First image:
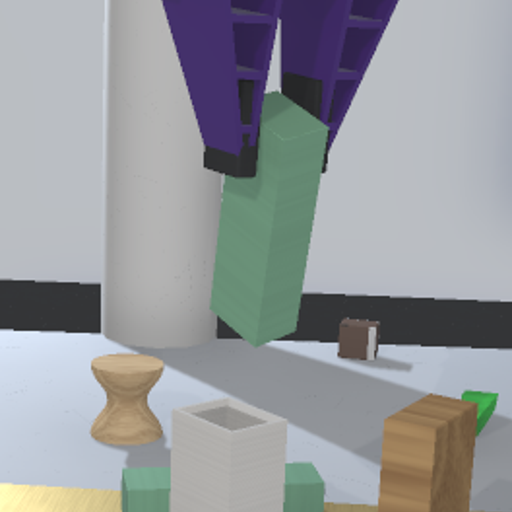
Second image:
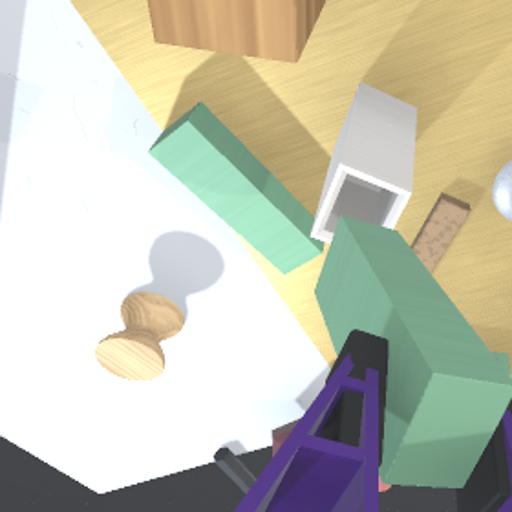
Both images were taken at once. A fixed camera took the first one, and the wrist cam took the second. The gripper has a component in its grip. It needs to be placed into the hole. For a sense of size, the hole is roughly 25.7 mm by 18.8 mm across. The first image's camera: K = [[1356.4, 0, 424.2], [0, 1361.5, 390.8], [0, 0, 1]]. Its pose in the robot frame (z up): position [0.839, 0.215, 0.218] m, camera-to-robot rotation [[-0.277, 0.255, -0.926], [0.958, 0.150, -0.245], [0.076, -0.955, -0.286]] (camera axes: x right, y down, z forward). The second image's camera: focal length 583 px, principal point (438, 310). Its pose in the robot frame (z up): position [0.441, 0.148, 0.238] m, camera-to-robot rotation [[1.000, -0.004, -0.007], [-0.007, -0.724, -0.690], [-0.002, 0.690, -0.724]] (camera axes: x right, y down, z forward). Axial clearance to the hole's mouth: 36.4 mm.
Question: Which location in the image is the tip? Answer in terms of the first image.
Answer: (252, 320)
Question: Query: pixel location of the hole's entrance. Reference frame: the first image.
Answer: (229, 414)
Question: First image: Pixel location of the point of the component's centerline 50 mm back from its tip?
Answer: (269, 197)
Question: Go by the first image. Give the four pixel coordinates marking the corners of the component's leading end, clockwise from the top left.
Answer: (209, 309), (250, 293), (295, 331), (255, 348)
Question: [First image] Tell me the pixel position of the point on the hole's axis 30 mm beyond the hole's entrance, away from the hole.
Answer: (232, 332)
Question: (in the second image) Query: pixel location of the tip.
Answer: (355, 261)
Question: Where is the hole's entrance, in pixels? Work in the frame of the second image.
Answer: (359, 215)
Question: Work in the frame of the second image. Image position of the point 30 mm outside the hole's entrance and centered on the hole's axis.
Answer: (349, 269)
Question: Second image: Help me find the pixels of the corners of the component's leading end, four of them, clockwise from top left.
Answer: (340, 214), (397, 230), (369, 303), (313, 291)
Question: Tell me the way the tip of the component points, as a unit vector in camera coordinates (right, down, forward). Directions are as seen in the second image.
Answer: [-0.33, -0.47, 0.82]
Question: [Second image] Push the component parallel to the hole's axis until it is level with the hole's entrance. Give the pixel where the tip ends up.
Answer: (366, 194)
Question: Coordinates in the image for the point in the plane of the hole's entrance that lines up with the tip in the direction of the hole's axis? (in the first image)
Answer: (248, 420)
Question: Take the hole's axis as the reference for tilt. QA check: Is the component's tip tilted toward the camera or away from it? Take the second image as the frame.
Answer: The tip is tilted 18° away from the camera.
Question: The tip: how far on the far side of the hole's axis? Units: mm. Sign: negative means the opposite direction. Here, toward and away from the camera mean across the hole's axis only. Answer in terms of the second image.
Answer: -9.2
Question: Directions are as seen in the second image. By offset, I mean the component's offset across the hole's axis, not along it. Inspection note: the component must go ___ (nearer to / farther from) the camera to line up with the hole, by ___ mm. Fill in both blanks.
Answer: Farther from, 9.2 mm
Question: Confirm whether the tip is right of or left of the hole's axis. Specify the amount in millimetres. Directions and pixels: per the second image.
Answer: Right, 1.3 mm
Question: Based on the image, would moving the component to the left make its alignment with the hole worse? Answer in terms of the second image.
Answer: No
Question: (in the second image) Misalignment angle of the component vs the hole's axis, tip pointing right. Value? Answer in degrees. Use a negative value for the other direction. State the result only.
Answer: -16
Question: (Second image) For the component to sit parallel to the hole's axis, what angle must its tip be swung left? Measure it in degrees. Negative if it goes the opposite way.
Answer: -16
